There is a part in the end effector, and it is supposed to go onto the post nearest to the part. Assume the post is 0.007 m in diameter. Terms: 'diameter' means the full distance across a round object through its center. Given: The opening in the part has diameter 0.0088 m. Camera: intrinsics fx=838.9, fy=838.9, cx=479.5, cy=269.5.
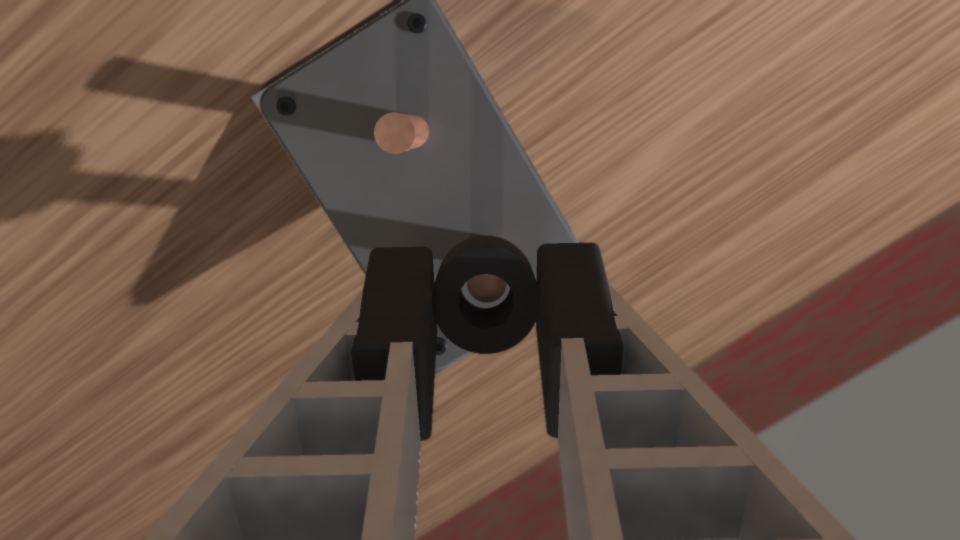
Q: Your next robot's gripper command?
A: It's lined up and straight, so guide it straight on.

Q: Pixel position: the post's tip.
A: (486, 283)

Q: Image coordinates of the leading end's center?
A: (485, 283)

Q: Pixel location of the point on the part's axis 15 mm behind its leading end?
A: (485, 301)

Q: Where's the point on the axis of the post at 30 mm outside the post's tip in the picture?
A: (488, 323)

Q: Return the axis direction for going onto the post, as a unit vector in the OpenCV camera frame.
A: [0.00, -0.17, 0.99]

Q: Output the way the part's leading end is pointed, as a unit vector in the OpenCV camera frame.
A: [0.00, -0.17, 0.99]

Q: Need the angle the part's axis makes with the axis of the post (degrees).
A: 0 degrees
